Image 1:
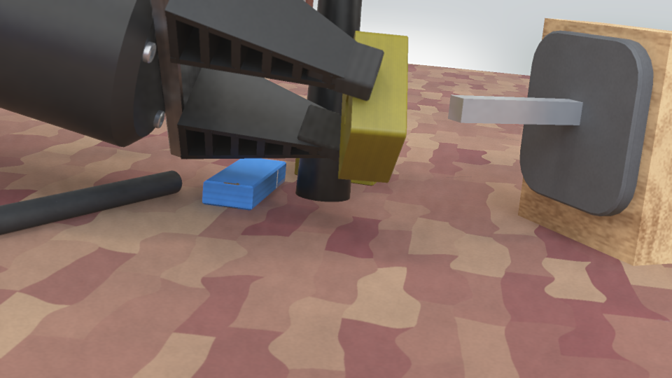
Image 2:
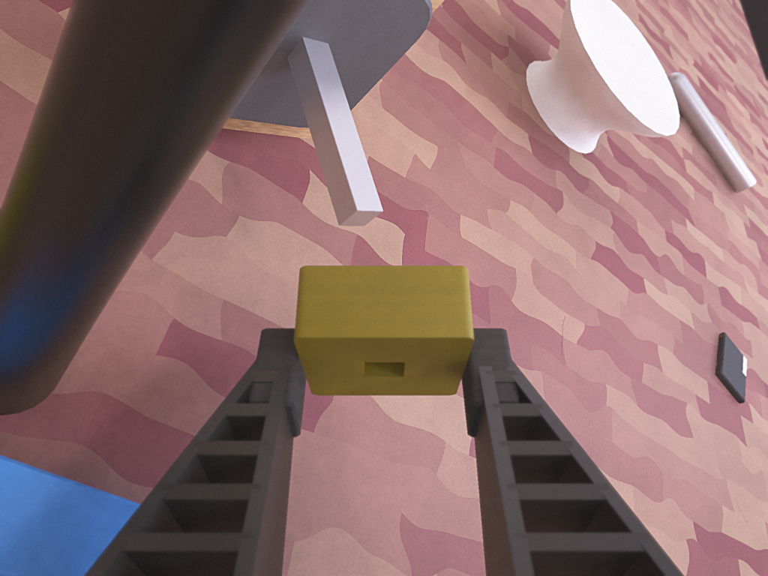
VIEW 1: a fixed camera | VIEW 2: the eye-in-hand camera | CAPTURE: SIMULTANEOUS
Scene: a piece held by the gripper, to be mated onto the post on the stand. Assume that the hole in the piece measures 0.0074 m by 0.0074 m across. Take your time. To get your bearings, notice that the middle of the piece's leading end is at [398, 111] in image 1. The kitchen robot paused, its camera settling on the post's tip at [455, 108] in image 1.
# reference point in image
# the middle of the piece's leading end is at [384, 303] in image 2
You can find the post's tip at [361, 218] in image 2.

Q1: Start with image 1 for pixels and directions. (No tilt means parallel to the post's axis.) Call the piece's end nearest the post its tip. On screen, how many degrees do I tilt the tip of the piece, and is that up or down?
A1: 3.8°, up
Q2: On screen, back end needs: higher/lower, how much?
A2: Lower, 3.8°
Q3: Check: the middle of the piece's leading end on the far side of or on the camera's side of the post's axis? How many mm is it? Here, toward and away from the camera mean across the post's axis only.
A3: 0.1 mm to the far side
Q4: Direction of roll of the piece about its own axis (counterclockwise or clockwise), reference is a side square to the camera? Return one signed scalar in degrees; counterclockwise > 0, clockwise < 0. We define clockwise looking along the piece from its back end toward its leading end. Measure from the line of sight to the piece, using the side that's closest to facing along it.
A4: 29.1
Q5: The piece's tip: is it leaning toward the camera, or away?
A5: toward
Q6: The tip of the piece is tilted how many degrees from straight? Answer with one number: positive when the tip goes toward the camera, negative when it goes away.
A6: +21.6°
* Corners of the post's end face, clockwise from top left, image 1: [450, 94], [463, 98], [460, 122], [447, 118]
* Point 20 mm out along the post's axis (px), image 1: [389, 107]
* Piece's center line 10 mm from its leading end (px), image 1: [359, 108]
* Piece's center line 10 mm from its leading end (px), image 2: [384, 352]
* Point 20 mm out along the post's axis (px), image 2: [391, 313]
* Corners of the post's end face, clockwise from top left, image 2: [338, 225], [357, 210], [383, 211], [364, 226]
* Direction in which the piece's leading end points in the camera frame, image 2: [0.00, -0.88, 0.48]
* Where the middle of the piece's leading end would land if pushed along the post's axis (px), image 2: [358, 221]
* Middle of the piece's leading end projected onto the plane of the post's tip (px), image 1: [455, 112]
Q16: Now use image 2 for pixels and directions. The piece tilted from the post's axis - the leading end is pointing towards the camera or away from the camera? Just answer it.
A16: Away
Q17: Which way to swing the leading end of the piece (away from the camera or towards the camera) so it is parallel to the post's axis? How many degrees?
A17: 15.7° towards
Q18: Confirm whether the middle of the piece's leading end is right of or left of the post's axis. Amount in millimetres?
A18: 0.7 mm left
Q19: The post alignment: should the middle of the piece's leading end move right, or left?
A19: Right
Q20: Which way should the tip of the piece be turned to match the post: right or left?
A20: Left
